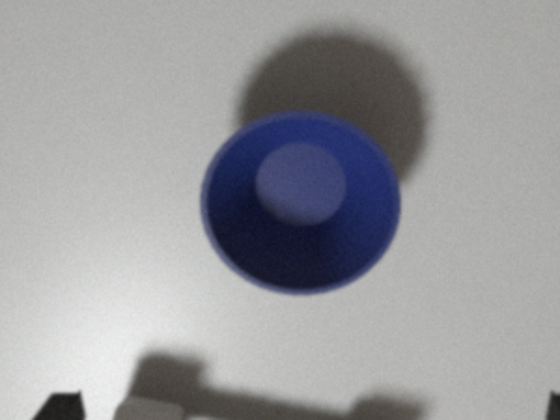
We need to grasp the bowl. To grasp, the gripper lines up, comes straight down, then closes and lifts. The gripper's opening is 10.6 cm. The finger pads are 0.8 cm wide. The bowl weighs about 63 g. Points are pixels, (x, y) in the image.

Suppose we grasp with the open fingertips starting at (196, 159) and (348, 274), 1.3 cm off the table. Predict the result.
It's held firmly, and lifts cleanly.
